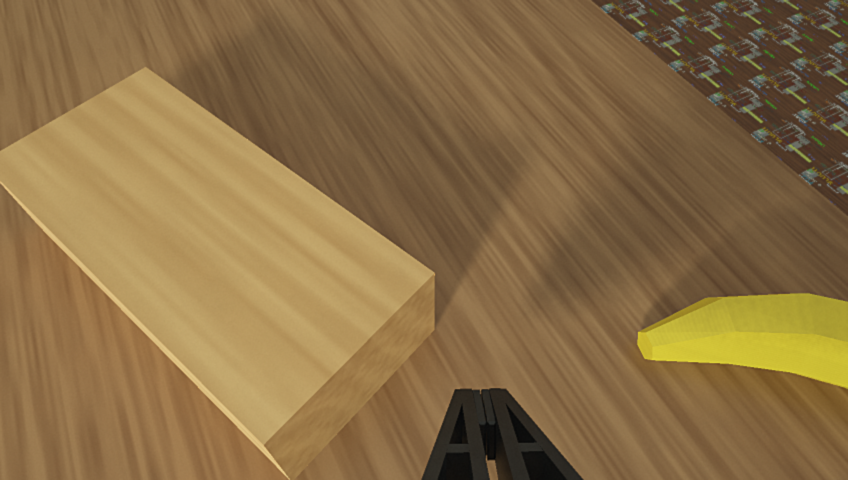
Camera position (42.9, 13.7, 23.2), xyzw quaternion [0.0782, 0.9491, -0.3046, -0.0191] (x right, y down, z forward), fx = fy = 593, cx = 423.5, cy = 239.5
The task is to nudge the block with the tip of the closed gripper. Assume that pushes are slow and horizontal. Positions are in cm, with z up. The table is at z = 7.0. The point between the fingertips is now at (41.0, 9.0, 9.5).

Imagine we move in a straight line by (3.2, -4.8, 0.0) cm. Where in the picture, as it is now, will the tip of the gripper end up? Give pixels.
(331, 257)

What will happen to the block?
It slides, and turns counterclockwise by about 10° (seen from above).

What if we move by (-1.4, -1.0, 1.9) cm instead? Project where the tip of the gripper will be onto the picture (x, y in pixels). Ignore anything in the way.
(535, 324)
